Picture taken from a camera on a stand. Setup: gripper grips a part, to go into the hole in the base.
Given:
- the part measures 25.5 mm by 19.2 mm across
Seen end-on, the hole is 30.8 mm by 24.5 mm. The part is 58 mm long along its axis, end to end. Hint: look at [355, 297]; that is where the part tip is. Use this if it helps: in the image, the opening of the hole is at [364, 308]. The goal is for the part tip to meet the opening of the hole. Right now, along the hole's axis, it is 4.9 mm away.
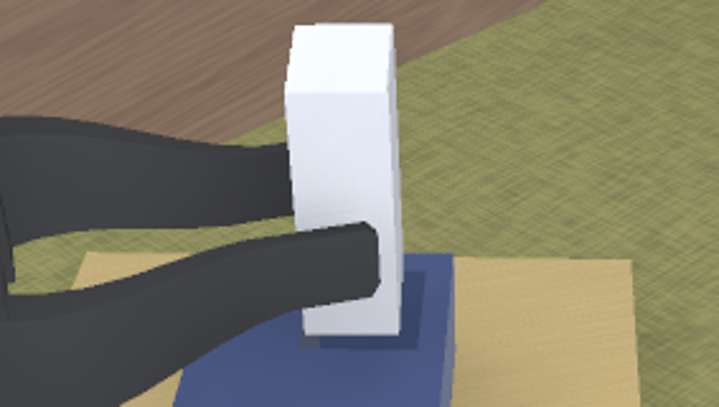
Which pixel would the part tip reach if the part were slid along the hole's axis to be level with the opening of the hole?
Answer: [356, 316]
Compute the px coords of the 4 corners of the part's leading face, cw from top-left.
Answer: [313, 260], [403, 260], [399, 335], [304, 336]
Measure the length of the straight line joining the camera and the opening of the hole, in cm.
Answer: 39.3 cm
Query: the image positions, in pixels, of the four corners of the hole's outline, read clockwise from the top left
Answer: [314, 269], [426, 270], [417, 350], [298, 348]
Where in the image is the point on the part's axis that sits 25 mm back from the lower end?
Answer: [349, 199]
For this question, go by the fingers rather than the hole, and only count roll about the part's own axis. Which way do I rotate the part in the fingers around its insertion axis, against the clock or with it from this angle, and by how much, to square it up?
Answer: Against the clock, 15°
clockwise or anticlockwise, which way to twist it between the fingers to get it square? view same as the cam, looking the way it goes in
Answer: anticlockwise
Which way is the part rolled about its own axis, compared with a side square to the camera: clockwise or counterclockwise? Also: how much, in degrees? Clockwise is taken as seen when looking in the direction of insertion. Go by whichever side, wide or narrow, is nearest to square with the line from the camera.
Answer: 5 degrees clockwise
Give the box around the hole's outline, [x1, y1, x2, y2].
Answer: [298, 269, 426, 350]
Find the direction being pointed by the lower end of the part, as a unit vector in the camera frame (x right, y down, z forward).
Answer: [-0.01, 0.80, 0.60]
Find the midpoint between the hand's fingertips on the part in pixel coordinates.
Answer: [361, 212]
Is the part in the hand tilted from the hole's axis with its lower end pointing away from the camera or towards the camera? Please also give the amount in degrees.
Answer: 5 degrees away
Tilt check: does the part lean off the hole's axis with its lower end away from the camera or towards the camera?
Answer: Away
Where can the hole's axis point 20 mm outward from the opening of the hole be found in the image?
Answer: [360, 227]
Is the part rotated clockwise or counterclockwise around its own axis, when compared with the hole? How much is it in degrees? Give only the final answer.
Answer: 2 degrees counterclockwise
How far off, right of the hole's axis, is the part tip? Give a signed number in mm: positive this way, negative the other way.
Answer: -1.7
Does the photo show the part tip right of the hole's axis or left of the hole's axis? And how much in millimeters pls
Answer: 1.7 mm left
